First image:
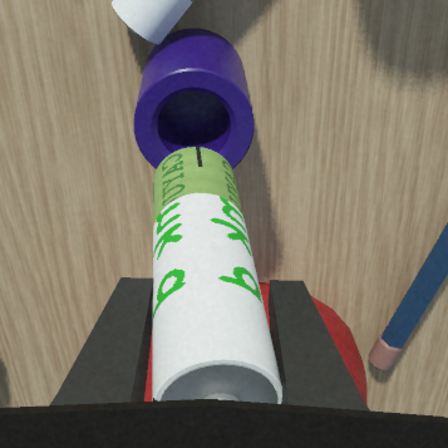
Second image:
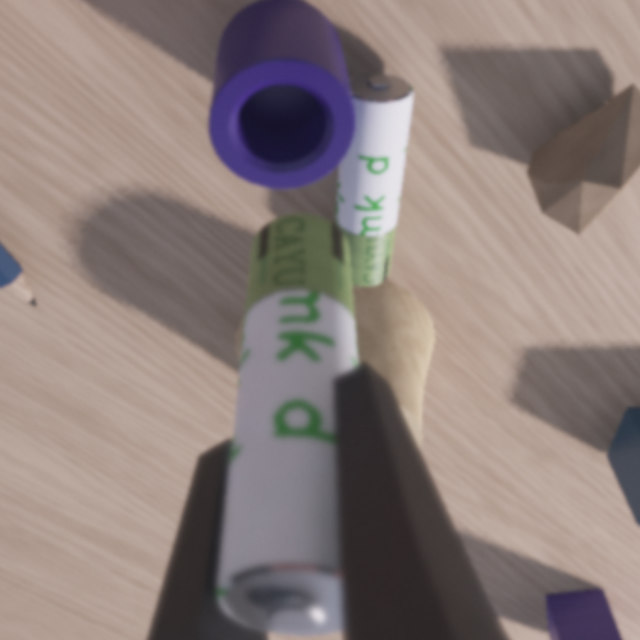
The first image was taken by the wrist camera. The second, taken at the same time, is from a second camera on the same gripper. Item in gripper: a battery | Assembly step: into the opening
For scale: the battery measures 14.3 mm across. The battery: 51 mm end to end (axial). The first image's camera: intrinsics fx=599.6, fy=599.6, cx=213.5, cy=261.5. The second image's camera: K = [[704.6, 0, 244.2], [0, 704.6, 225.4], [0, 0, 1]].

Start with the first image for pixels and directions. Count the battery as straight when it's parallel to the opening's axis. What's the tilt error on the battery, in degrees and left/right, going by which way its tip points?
3° left
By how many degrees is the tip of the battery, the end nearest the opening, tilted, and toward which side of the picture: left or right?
3° to the left
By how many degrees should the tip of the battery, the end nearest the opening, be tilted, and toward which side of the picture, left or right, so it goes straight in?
3° to the right
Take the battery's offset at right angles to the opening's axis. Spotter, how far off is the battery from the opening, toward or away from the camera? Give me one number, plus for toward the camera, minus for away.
+3.6 mm
